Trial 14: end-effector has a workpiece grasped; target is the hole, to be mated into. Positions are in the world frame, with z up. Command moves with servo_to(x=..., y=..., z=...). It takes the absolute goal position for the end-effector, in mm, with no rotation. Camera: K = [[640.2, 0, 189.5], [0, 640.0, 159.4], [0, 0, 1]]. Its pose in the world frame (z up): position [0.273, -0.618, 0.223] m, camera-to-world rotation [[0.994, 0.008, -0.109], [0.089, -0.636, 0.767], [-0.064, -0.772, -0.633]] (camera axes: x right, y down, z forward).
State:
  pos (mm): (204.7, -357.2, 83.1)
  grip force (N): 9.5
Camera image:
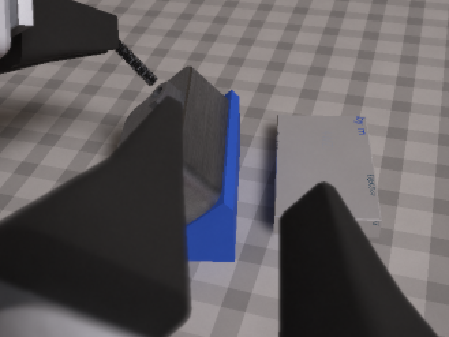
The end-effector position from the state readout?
(204.7, -357.2, 83.1)
